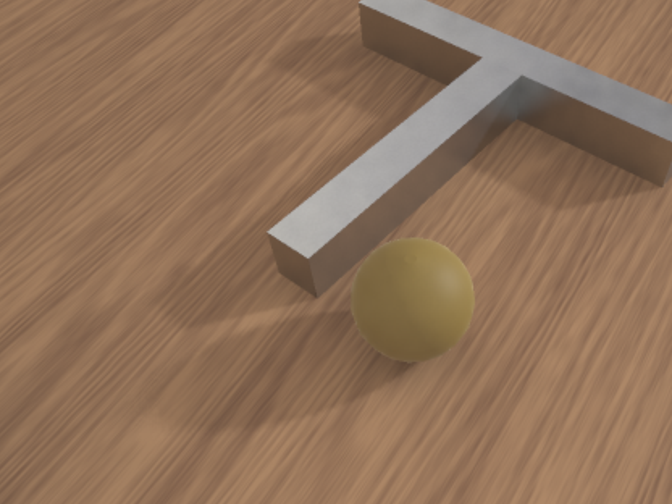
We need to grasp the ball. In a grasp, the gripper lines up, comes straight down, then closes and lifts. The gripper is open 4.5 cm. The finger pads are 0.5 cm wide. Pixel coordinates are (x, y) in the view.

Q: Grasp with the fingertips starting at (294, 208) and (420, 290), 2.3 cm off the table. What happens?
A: A finger hits the ball on the way in.
